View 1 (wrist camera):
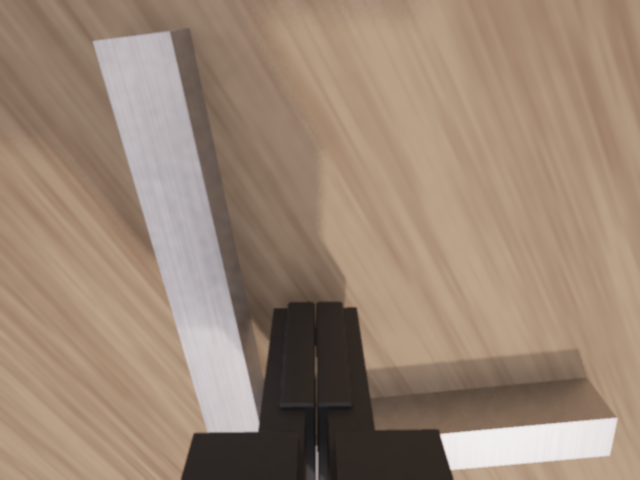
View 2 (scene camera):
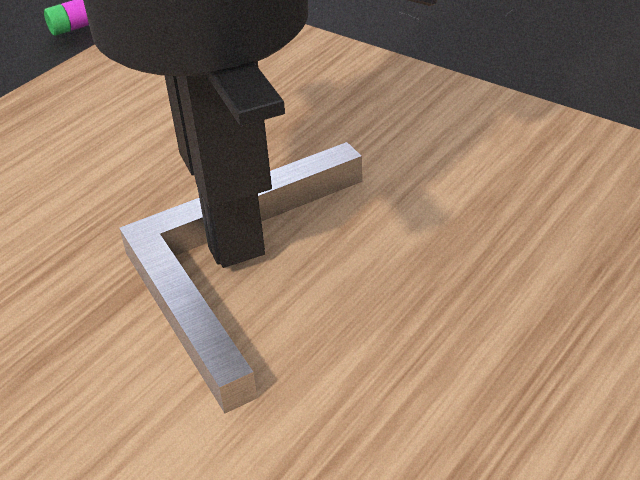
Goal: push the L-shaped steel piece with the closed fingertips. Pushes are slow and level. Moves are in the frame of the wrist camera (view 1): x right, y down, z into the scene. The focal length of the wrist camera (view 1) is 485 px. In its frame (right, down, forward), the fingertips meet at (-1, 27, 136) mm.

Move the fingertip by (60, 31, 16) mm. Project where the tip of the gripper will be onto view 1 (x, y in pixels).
(509, 425)

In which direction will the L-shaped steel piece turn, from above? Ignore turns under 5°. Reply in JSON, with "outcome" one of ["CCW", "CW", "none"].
{"outcome": "CW"}
